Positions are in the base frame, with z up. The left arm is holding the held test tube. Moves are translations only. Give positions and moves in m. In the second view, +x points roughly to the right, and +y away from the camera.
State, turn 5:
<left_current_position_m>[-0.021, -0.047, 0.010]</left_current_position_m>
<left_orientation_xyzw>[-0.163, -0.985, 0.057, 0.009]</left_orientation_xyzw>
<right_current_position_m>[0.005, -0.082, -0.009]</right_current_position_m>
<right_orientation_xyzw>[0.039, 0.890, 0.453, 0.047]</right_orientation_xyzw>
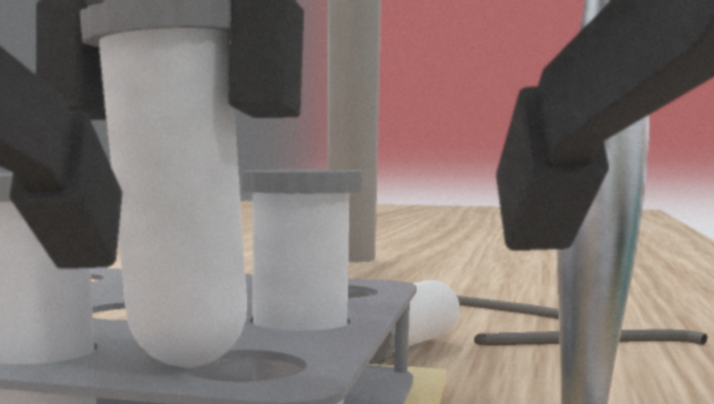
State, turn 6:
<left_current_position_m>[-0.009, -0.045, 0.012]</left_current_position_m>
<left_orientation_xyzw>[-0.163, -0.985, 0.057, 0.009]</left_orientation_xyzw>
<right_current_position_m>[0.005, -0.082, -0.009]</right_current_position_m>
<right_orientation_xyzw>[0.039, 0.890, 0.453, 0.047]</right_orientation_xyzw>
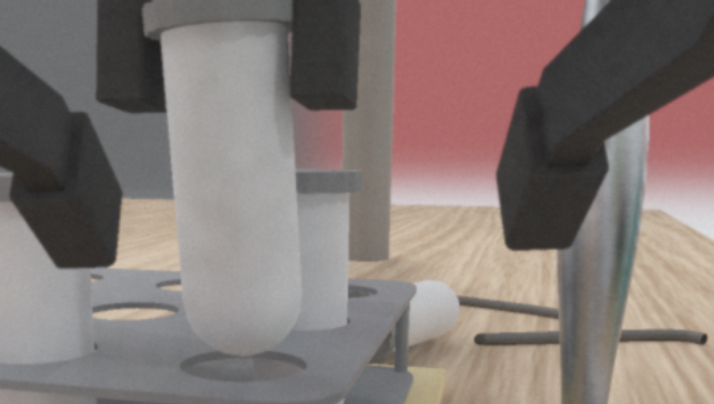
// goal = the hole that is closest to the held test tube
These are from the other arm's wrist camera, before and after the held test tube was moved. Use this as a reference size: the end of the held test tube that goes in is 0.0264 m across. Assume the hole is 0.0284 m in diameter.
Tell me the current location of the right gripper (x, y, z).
[0.005, -0.082, -0.009]
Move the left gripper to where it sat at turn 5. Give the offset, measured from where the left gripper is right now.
[-0.012, -0.002, -0.002]
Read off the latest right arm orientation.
[0.039, 0.890, 0.453, 0.047]
